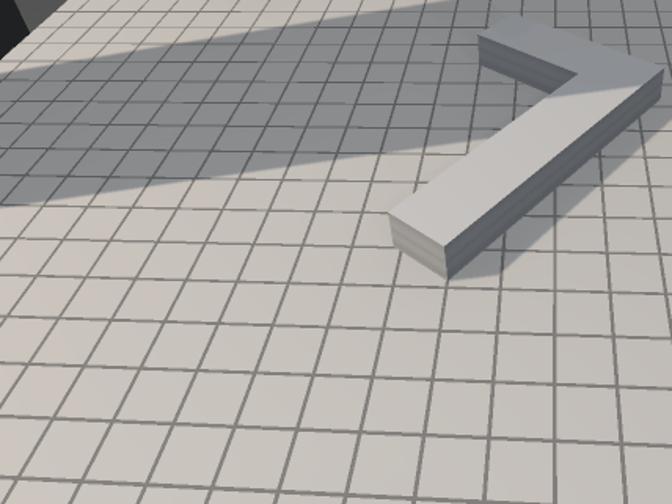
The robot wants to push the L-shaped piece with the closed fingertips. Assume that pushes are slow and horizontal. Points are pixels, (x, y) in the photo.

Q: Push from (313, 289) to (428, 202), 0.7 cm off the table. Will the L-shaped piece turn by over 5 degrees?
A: No.
